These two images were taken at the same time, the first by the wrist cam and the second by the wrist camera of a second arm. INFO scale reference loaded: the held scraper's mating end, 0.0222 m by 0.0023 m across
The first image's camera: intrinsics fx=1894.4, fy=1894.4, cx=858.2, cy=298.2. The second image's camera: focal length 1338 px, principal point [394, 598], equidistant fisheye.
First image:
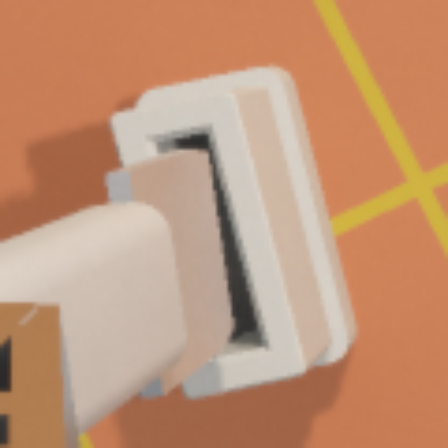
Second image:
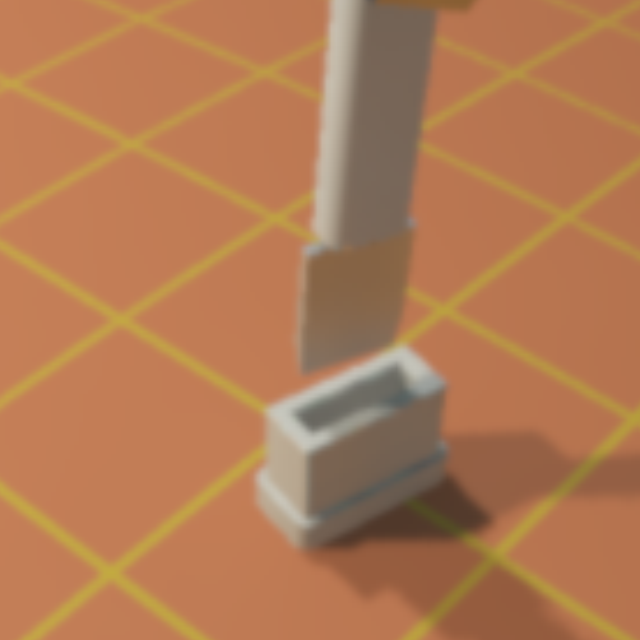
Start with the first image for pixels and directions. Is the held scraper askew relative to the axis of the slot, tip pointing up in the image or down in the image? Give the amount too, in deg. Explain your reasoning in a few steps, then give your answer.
Tip at [215, 240]
30 mm back along its center line: [136, 285]
If it were straight, that would be at [145, 278]
The difference has a component of 6.9 px down in the image
At about 10.19 px/mm, that's 6.9 / 10.19 = 0.7 mm
Its tail end leans asin(0.7 / 30) = 1° that way, so its tip points up in the image
Answer: 1° up
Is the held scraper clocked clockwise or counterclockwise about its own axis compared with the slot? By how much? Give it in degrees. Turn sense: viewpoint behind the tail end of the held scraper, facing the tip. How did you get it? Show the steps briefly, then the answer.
Across its tip, its midline runs from [203, 152] to [228, 327]
Matched to the slot, that would run from [192, 154] to [238, 325]
So it's rolled about 7° clockwise
Answer: 7° clockwise
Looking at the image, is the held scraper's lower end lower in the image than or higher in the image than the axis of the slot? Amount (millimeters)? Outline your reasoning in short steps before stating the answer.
Tip at [215, 240], slot at [208, 247]
Gap along the axis ≈ 8.0 mm
Pushed straight in, it lands at [231, 232]
Its miss has a component of 14.3 px up in the image
Scale that way ≈ 8.5 px/mm
Offset = 14.3 / 8.5 = 1.7 mm
Answer: 1.7 mm higher
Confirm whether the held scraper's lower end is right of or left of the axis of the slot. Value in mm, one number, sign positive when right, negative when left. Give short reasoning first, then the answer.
Tip at [215, 240], slot at [208, 247]
Gap along the axis ≈ 8.0 mm
Pushed straight in, it lands at [231, 232]
Its miss has a component of 24.0 px right
Scale that way ≈ 8.8 px/mm
Offset = 24.0 / 8.8 = 2.7 mm
Answer: 2.7
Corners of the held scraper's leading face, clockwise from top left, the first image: [197, 153], [208, 152], [233, 326], [223, 327]
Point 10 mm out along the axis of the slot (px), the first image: [187, 258]
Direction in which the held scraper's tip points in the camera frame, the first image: [-0.07, -0.17, 0.98]
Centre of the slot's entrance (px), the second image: [358, 395]
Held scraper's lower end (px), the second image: [346, 359]
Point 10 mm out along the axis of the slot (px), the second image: [361, 358]
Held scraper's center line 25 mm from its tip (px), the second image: [357, 258]
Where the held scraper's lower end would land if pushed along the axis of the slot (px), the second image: [344, 389]
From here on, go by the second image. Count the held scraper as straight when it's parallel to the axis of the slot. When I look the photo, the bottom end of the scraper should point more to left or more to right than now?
right
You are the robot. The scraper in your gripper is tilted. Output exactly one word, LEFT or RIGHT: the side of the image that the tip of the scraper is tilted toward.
LEFT
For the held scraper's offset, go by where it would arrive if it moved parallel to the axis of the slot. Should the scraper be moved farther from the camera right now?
No
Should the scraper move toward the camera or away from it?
toward
